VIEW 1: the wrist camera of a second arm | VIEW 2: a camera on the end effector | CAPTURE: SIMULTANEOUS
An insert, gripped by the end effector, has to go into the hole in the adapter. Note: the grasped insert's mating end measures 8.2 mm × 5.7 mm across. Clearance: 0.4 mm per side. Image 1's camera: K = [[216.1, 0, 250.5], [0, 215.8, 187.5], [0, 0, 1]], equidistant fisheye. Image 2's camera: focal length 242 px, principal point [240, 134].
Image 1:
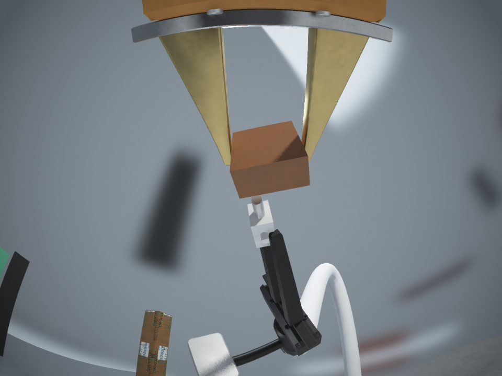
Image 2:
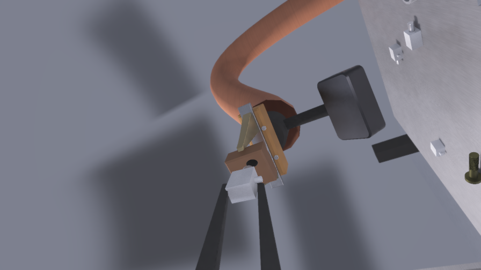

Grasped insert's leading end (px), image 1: [256, 199]
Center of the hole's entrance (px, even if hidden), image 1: [257, 180]
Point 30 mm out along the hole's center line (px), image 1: [268, 221]
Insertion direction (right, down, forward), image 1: [-0.22, -0.73, -0.65]
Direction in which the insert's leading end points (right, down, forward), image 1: [-0.17, -0.74, -0.65]
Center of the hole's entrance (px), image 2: [252, 163]
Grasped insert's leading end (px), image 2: [248, 168]
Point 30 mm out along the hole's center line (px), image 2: [246, 186]
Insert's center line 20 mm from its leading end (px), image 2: [243, 183]
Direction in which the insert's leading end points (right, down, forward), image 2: [0.19, -0.37, 0.91]
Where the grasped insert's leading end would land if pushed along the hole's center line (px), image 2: [250, 160]
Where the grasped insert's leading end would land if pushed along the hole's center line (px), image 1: [251, 181]
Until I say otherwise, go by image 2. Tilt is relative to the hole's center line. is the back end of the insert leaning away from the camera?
no
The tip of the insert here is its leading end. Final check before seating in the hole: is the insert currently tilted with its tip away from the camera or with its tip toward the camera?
It is tilted with its tip 2° away from the camera.
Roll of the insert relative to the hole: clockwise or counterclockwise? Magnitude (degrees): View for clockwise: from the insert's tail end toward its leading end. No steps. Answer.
4 degrees clockwise
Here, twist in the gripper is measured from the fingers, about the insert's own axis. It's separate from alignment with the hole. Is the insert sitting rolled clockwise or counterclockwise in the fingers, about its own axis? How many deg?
18 degrees counterclockwise
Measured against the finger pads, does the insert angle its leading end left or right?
Right
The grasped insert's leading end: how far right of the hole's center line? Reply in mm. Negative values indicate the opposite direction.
-1.8
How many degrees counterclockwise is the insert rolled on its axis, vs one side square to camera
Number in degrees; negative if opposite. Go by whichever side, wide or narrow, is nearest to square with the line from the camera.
36
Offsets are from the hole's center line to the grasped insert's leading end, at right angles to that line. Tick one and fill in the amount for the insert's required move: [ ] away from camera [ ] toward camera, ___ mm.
Away from camera, 2.2 mm
